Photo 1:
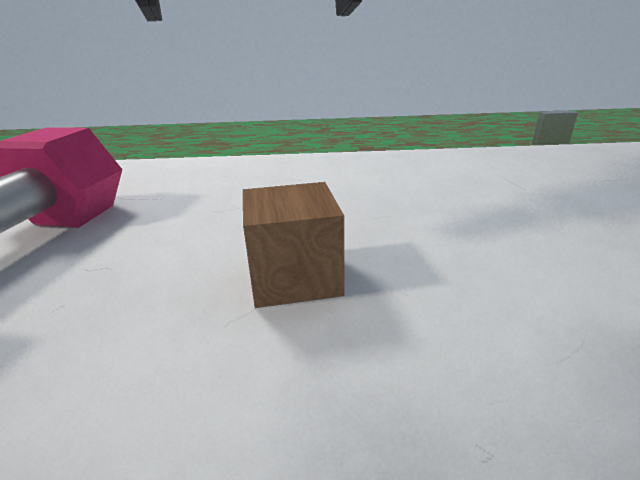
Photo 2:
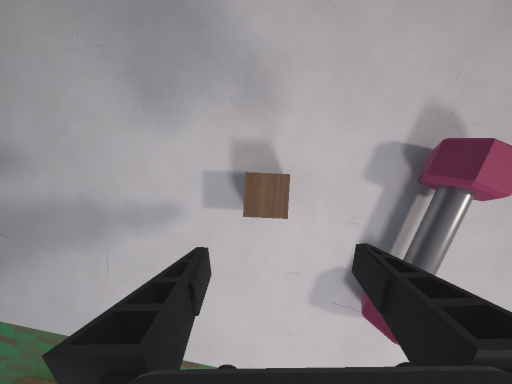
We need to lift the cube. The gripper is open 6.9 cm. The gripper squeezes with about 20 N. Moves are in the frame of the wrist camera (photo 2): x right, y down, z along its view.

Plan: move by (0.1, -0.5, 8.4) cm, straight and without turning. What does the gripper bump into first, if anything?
Nothing

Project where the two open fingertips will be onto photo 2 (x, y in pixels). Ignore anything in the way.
(233, 222) and (307, 220)

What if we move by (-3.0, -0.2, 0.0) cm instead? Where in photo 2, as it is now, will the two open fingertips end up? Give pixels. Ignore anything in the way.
(149, 257) and (291, 254)

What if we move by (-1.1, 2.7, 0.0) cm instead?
(187, 315) and (329, 313)

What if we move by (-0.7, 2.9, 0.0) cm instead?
(196, 320) and (339, 318)

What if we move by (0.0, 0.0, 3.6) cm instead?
(223, 241) and (325, 239)

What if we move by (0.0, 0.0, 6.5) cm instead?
(229, 232) and (312, 230)

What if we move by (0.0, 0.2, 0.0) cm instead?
(210, 264) and (353, 261)

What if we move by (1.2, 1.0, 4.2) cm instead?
(241, 252) and (339, 250)

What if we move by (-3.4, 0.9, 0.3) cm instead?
(144, 275) and (282, 273)
